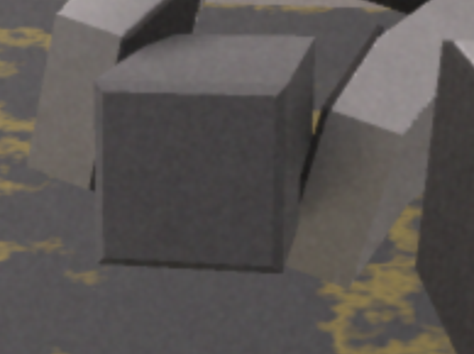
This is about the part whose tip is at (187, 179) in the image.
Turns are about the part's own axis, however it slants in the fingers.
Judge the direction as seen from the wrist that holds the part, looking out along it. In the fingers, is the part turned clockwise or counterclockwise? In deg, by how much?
Clockwise, 17 degrees
